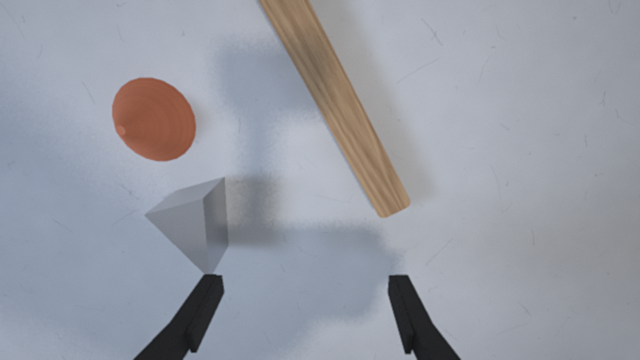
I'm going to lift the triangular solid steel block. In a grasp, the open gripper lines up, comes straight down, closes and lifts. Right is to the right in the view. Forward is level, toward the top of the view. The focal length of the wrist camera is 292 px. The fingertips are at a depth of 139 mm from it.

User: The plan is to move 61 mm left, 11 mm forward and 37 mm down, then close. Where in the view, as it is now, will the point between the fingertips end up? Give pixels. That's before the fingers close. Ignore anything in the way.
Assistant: [205, 224]

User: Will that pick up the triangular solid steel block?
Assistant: Yes.
